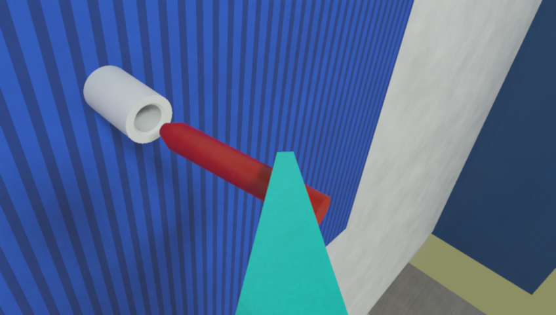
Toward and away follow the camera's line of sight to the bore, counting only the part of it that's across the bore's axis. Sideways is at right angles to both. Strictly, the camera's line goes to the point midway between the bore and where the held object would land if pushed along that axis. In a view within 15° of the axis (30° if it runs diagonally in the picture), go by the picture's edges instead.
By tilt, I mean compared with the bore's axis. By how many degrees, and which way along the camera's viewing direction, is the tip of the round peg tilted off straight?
5.2° toward the camera
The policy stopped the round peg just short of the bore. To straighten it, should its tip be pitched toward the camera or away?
Its tip should be pitched away from the camera.
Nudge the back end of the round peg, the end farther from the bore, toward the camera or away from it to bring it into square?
Toward the camera
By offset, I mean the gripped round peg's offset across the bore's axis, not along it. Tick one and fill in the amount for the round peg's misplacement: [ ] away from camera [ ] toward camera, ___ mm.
Toward camera, 6.9 mm
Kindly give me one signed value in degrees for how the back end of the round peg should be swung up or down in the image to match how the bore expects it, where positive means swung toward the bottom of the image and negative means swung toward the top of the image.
+6.5°
